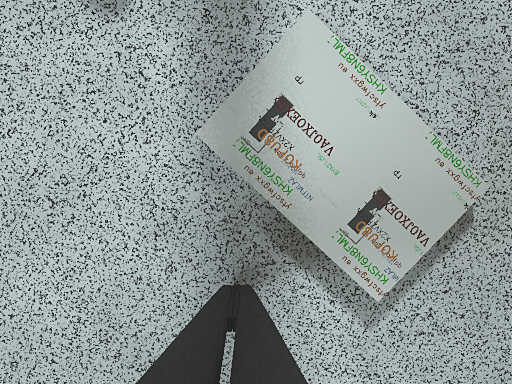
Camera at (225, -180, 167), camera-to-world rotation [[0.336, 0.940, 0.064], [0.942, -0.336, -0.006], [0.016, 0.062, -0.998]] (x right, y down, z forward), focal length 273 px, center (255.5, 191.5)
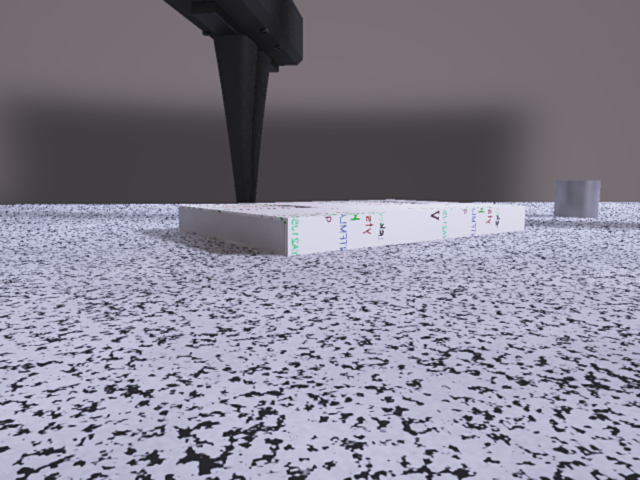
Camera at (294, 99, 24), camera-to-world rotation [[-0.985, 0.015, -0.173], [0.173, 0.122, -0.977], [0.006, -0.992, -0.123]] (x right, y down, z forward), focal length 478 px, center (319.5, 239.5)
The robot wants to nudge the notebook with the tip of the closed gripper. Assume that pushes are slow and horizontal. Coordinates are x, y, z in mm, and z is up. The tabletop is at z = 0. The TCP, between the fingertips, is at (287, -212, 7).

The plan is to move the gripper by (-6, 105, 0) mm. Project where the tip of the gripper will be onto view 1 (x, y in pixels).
(399, 222)

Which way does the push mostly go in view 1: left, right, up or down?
right

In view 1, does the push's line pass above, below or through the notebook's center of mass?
Below it

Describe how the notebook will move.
It slides, and turns counterclockwise by about 30° (seen from above).

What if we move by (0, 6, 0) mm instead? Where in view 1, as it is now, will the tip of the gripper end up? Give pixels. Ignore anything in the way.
(245, 286)
